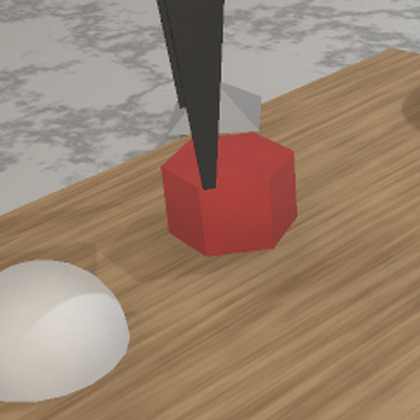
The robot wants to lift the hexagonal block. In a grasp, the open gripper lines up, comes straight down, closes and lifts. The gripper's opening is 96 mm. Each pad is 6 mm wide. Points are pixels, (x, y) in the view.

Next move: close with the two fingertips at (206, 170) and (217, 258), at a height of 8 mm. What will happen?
It's held firmly, and lifts cleanly.
